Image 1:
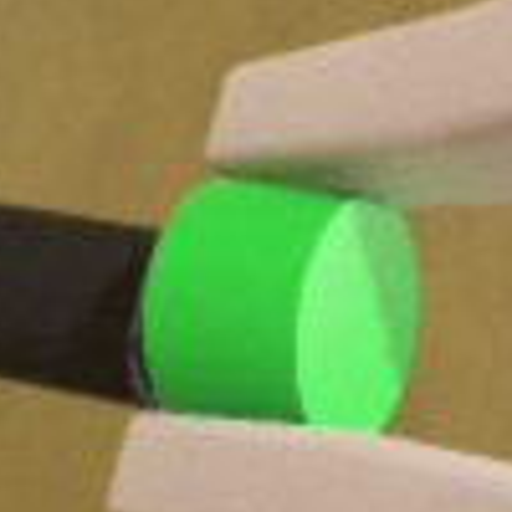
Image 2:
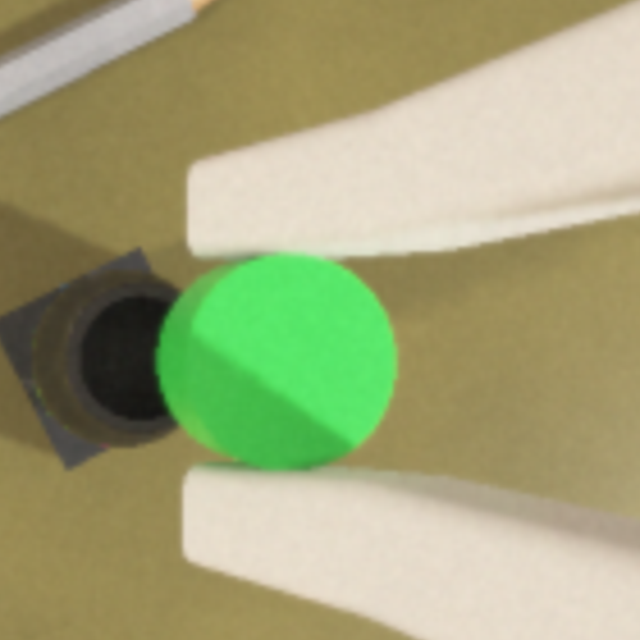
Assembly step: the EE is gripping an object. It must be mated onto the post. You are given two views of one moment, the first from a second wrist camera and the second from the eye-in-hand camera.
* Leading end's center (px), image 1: (209, 303)
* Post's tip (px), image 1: (172, 322)
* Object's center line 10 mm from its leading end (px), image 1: (320, 318)
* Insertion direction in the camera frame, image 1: [-0.91, -0.14, 0.38]
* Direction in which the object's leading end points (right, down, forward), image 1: [-0.88, -0.09, 0.47]
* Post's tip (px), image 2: (142, 358)
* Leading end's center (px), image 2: (256, 359)
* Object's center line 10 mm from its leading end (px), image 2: (282, 361)
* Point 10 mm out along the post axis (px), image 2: (149, 358)
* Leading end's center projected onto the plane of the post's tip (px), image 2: (245, 359)
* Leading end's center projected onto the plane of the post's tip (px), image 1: (121, 287)
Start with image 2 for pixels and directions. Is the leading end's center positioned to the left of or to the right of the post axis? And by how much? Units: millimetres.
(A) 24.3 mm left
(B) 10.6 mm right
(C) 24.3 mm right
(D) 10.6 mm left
B
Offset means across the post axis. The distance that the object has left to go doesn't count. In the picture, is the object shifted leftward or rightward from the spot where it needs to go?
It's shifted rightward.
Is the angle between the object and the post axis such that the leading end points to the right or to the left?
Left
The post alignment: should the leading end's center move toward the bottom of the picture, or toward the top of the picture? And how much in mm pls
Up, 0.1 mm
